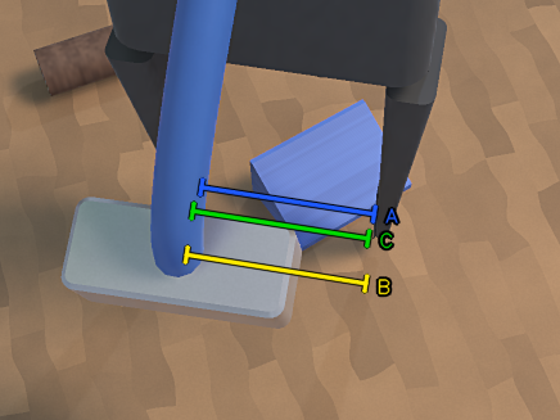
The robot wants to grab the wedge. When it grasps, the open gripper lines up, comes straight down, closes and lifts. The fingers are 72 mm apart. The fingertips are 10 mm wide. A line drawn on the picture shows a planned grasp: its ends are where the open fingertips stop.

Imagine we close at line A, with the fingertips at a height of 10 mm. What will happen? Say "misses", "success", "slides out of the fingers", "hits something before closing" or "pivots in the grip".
slides out of the fingers
